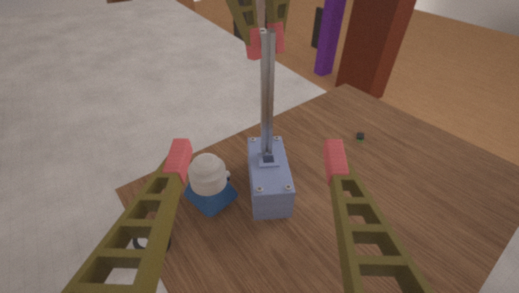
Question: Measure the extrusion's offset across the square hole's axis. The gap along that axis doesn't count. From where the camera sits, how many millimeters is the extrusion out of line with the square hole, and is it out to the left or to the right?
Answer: 2.3 mm, to the left
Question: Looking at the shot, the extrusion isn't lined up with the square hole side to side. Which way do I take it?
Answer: Right
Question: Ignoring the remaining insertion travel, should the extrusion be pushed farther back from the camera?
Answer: No.
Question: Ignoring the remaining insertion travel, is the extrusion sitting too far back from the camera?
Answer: Yes.
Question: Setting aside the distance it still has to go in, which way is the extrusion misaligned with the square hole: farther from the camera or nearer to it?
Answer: Farther
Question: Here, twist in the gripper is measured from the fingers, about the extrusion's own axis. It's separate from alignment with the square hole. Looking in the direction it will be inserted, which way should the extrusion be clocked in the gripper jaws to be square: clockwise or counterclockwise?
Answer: Counterclockwise
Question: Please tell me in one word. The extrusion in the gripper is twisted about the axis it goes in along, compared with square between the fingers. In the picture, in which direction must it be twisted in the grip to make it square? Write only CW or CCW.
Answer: CCW
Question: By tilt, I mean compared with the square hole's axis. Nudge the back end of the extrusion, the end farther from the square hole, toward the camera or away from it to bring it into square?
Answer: Away from it
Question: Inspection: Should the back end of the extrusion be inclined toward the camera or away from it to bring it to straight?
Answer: The back end should be inclined 2° away from the camera.
